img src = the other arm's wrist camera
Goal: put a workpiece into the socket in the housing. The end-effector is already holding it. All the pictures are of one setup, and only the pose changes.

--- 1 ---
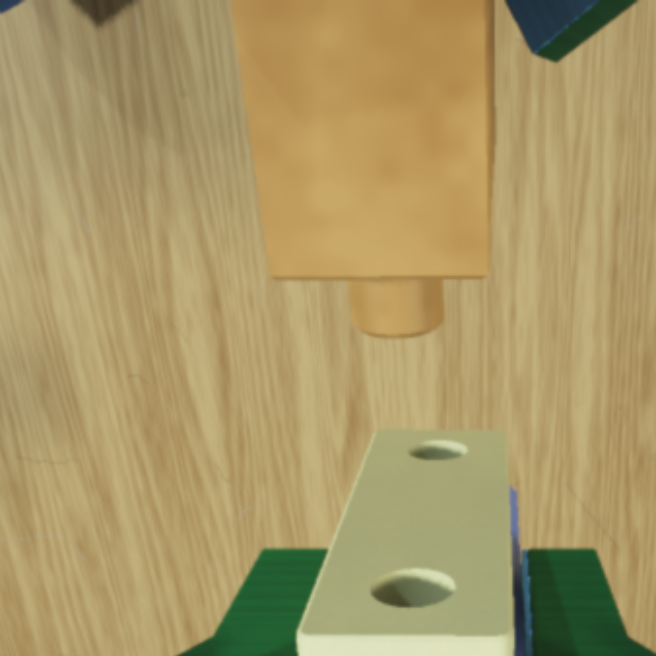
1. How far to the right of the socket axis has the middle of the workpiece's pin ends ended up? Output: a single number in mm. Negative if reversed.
-0.1
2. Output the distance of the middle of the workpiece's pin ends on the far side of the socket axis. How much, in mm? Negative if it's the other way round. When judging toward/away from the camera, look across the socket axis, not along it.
2.5
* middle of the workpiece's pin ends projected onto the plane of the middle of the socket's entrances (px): [425, 499]

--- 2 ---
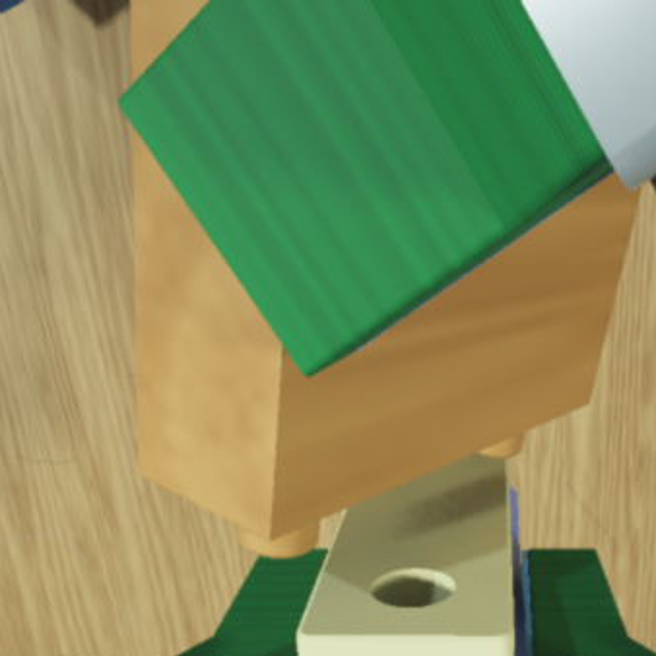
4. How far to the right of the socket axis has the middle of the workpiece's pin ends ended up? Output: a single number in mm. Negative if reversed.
-3.1
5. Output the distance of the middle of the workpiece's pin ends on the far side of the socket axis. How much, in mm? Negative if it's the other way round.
1.9
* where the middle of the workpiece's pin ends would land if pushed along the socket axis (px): [401, 502]

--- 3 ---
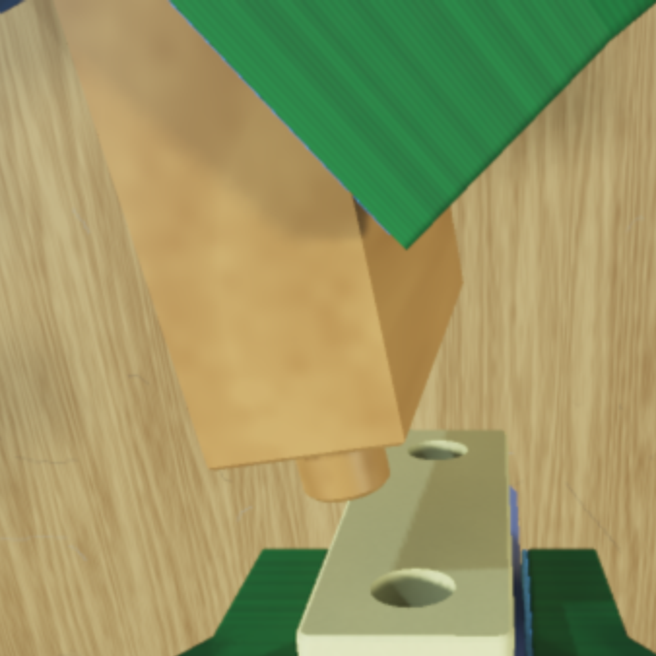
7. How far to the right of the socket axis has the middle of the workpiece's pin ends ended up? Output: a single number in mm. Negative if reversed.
-4.7
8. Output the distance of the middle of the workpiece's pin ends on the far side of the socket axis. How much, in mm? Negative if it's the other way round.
0.6
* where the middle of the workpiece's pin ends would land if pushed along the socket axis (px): [387, 506]

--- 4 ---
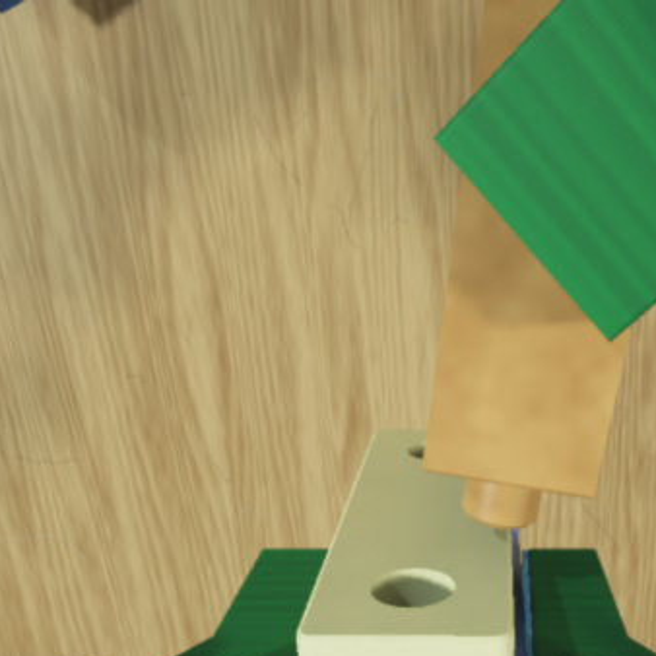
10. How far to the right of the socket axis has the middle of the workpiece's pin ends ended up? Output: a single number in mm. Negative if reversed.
9.6
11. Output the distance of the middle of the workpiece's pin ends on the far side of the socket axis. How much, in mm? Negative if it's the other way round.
10.5
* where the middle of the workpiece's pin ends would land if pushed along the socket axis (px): [503, 475]

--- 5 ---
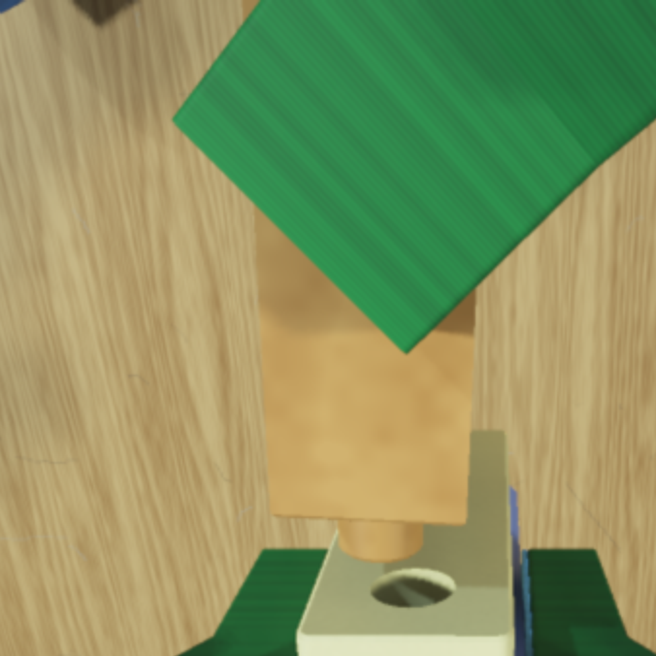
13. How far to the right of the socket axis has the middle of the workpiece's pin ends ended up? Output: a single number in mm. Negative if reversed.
-3.3
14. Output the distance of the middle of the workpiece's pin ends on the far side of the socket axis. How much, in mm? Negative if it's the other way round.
1.3
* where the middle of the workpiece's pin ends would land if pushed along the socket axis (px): [399, 504]
